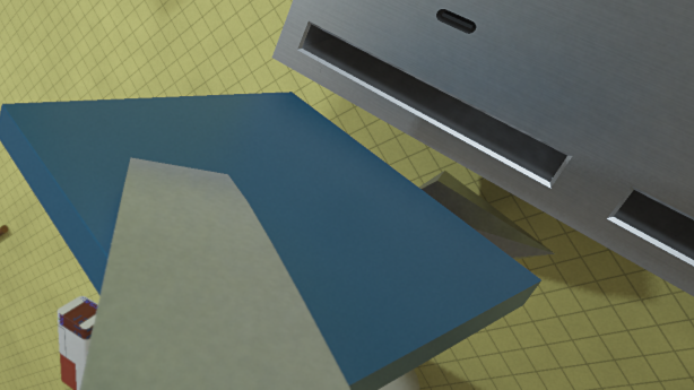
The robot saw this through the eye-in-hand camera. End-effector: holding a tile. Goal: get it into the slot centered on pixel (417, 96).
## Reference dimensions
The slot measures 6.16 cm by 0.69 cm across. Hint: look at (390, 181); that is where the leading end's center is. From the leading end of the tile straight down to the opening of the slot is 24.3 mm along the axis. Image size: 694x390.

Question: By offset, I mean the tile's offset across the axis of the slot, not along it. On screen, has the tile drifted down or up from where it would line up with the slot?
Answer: Down
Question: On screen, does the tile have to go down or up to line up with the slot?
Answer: Up
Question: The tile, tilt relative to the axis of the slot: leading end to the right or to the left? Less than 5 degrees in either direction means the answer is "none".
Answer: Right
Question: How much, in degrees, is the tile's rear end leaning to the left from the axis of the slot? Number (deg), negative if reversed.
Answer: 12
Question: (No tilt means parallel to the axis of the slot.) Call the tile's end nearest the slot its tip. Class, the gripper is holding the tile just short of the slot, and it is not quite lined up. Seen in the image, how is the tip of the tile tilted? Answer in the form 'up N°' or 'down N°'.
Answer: down 9°
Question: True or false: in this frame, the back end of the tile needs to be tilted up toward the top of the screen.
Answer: False
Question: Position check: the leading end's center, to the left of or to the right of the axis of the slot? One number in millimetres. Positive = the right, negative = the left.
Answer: 4.3
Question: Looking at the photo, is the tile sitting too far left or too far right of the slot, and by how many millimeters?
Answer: Too far right, 4.3 mm
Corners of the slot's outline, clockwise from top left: (309, 24), (567, 156), (549, 183), (300, 48)
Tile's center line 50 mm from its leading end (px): (202, 221)
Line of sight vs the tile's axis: 33 degrees
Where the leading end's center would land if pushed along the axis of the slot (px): (431, 147)
